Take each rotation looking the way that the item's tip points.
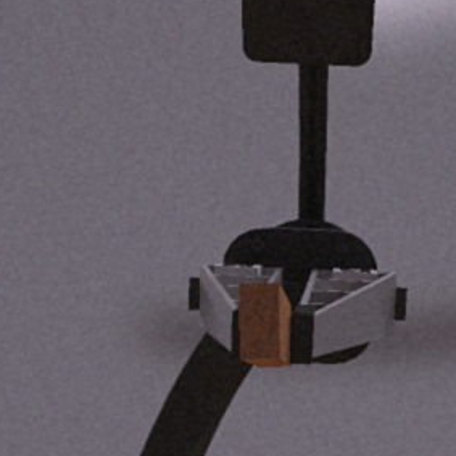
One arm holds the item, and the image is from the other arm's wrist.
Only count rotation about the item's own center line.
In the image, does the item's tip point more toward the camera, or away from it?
toward

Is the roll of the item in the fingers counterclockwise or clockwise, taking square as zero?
clockwise

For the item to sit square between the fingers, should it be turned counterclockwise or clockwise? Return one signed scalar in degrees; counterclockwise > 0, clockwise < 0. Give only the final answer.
4
